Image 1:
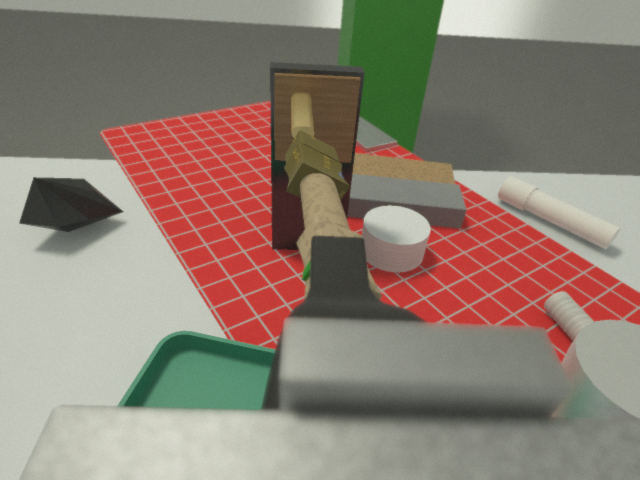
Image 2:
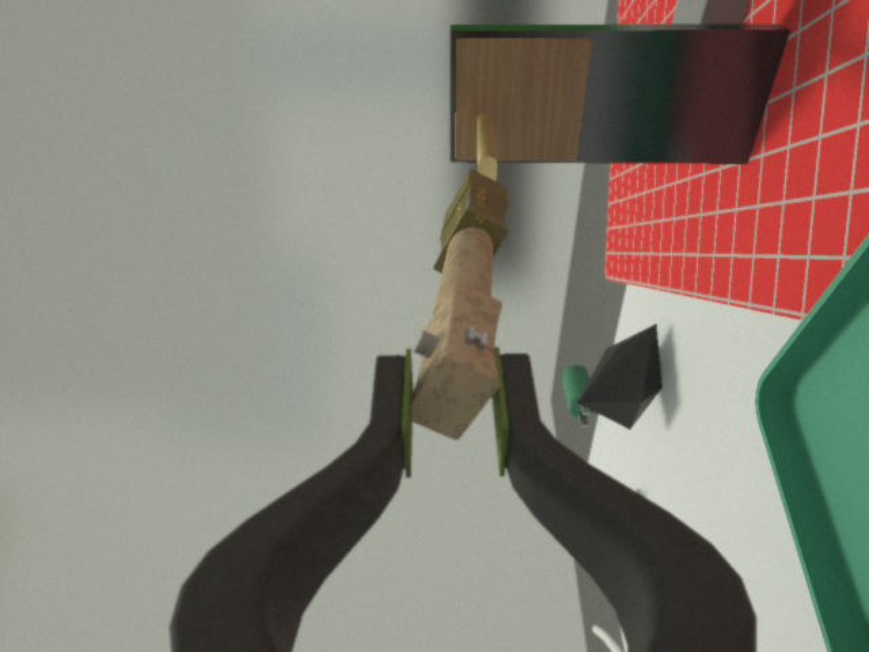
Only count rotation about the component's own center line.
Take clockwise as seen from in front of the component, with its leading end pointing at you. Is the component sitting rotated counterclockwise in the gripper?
yes
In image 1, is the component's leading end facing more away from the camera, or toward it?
away
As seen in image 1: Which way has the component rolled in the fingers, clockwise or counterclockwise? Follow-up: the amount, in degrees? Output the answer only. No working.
clockwise, 27°
